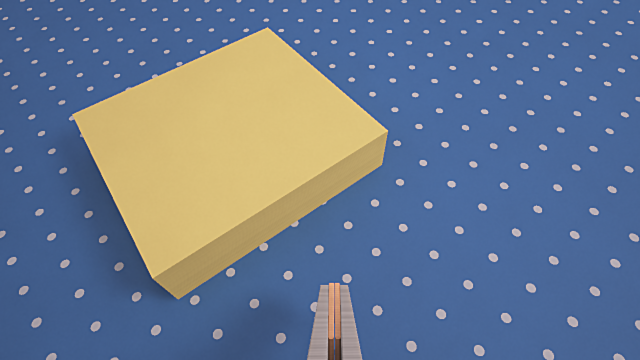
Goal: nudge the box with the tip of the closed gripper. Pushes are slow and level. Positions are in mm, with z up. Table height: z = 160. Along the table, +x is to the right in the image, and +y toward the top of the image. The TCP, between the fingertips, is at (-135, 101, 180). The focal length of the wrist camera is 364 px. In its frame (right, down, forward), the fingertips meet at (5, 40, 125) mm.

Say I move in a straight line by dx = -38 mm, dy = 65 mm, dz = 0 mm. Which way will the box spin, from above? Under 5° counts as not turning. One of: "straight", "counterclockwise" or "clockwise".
straight
